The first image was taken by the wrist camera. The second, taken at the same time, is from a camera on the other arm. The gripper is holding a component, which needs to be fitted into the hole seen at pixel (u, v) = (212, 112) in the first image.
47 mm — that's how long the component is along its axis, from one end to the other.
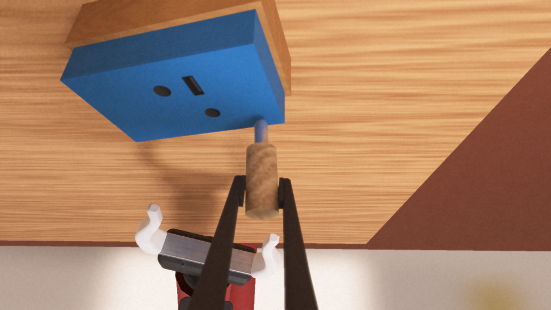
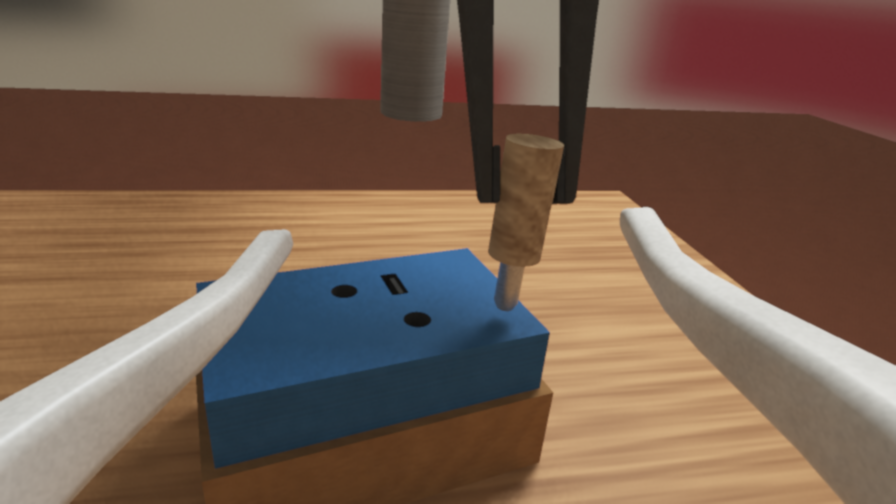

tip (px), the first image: [261, 122]
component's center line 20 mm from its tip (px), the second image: [516, 242]
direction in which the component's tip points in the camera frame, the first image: [-0.03, -0.86, 0.50]
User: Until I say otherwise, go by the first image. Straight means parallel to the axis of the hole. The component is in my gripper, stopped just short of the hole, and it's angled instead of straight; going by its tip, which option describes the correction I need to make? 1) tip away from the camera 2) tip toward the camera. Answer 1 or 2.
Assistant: 2
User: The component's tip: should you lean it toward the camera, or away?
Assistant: toward
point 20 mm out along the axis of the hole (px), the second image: [421, 255]
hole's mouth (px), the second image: [417, 319]
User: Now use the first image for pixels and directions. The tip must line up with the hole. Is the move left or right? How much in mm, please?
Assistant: 24 mm left
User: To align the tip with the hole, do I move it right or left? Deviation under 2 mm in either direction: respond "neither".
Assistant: left
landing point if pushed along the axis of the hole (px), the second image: [502, 319]
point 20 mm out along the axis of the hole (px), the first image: [207, 147]
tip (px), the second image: [504, 306]
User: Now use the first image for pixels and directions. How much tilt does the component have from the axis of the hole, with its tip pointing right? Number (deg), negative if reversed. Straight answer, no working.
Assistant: -2.4
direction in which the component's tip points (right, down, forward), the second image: [-0.12, 0.90, 0.41]
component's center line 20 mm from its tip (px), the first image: [261, 157]
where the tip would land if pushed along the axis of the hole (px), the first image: [261, 115]
